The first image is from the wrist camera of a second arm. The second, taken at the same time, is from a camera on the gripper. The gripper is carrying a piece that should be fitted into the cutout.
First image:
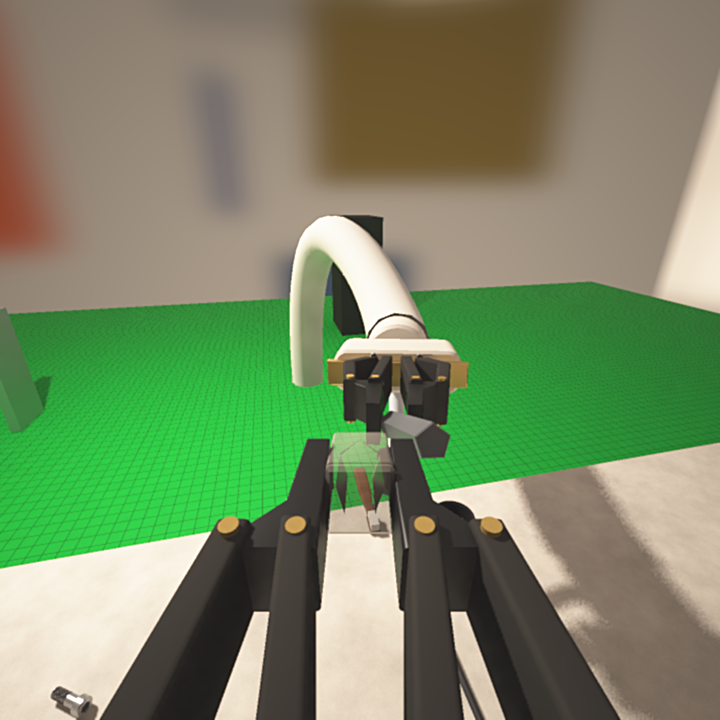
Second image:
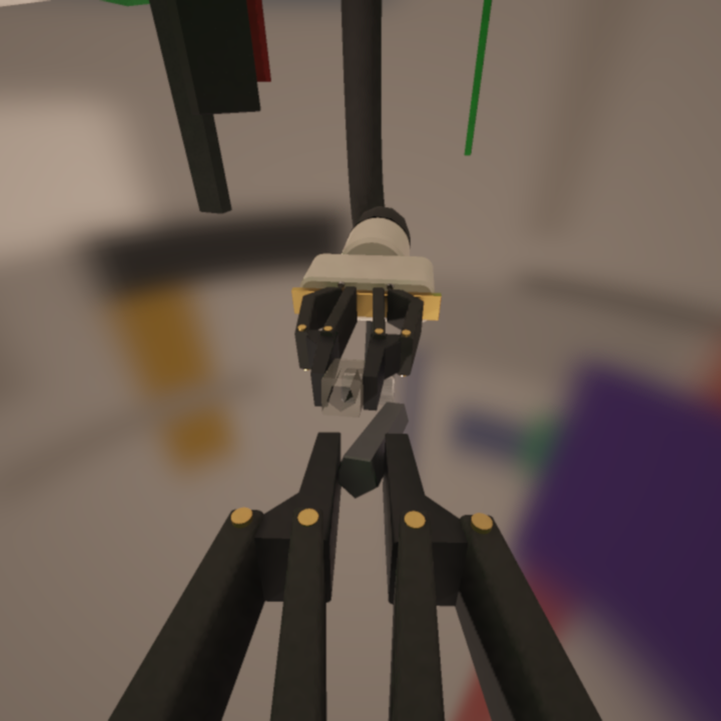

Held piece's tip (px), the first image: (433, 442)
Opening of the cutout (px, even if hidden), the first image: (359, 459)
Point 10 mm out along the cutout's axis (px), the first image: (359, 449)
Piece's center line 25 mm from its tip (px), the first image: (414, 433)
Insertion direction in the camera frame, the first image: [0.00, 0.11, -0.99]
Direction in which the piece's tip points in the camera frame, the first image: [0.13, -0.07, -0.99]
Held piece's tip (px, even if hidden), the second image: (394, 414)
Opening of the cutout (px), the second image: (340, 397)
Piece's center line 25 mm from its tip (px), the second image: (384, 430)
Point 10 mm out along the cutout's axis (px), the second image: (337, 406)
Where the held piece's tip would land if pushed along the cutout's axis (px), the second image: (394, 413)
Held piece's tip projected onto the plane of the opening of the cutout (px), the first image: (434, 443)
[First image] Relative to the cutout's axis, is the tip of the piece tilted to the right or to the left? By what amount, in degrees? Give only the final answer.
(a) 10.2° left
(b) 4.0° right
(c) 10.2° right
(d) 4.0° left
c
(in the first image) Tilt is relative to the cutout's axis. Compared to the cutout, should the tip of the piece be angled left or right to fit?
Left.
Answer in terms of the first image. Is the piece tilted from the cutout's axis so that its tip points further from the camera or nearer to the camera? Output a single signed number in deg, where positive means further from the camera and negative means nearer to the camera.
-7.9
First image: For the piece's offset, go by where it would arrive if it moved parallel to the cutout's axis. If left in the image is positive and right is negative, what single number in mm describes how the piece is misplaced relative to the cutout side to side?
-26.7 mm
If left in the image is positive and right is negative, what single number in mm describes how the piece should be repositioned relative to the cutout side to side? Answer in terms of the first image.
+26.7 mm
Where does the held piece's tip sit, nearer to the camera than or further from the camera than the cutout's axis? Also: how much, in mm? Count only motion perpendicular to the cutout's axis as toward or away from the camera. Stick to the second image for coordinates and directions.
0.7 mm further
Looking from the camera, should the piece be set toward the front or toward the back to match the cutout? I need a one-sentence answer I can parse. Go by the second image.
It should be set toward the front.
